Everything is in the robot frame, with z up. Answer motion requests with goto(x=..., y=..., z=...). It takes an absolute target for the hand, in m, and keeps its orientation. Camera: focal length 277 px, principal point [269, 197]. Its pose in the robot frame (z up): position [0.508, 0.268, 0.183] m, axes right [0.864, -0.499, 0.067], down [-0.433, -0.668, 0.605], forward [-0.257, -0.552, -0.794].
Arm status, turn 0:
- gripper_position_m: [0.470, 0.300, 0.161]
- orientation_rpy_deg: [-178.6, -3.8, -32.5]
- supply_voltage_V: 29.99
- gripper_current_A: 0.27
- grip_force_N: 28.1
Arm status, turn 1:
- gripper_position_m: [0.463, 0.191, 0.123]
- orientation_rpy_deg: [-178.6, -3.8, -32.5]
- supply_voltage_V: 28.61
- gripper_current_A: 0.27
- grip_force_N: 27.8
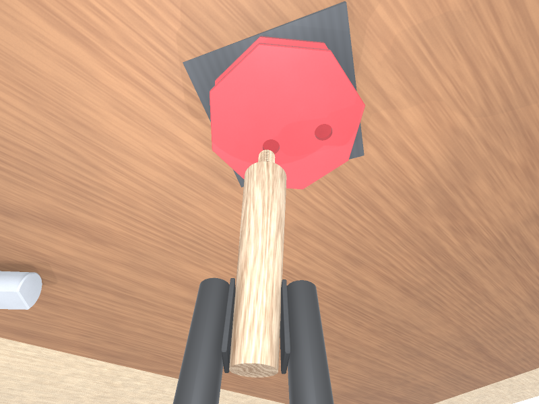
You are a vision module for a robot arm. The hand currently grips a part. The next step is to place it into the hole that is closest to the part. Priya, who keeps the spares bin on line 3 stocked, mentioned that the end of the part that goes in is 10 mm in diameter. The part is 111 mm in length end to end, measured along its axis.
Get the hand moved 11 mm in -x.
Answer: goto(x=0.452, y=0.191, z=0.123)

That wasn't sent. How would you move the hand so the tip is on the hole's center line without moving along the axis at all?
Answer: goto(x=0.465, y=0.189, z=0.123)

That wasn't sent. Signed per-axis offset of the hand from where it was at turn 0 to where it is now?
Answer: [-0.007, -0.109, -0.038]
